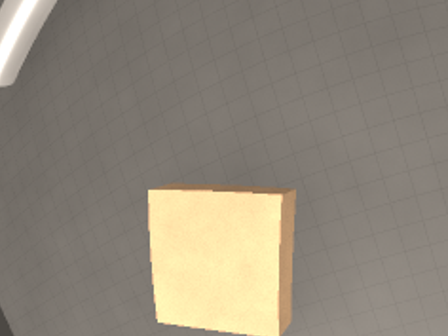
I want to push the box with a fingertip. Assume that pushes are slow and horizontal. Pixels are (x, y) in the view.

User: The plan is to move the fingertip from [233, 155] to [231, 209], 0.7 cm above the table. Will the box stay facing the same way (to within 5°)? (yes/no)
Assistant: yes
